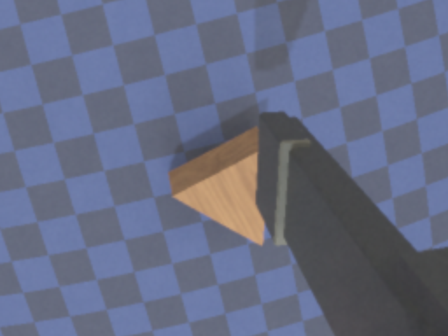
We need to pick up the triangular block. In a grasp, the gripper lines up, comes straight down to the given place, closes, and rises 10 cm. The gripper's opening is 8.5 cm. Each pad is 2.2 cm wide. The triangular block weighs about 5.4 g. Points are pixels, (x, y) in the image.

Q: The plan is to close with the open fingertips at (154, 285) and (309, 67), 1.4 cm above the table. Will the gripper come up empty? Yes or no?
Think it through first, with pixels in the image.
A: Way in: clear.
The fingers overlap it by 0.6 cm from their tips.
Width at the pads: 2.7 cm
Once gripped, the pads press on it head-on.
Weight: about 5.4 g
Center of mass: (230, 185), 0.2 cm horizontally from the middle of where it's gripped
The pads can hold that.
Answer: No
